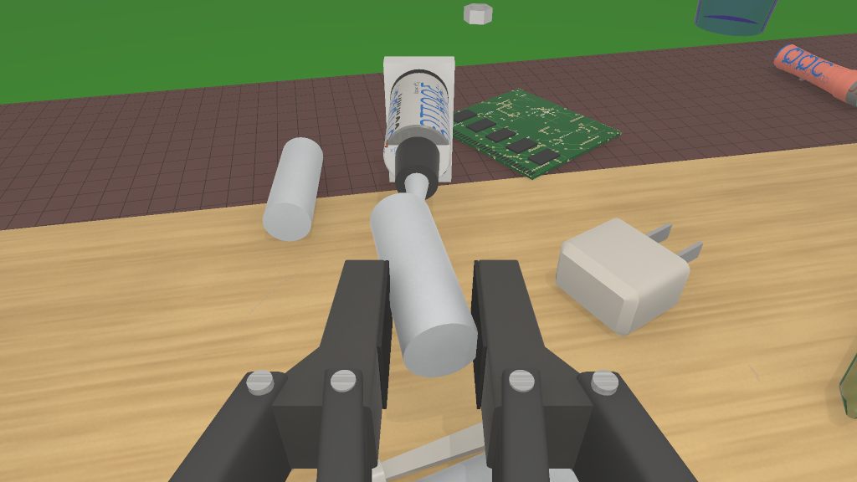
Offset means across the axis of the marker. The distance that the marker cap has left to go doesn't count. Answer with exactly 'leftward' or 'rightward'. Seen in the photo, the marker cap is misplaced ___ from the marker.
leftward
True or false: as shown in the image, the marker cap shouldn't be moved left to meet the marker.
True
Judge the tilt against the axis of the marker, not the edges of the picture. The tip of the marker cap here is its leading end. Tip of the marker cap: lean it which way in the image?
Right
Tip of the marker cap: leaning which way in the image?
Left
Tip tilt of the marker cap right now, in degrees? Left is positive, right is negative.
+13.1°
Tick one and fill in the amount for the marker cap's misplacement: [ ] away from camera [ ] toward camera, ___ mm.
Away from camera, 3.4 mm
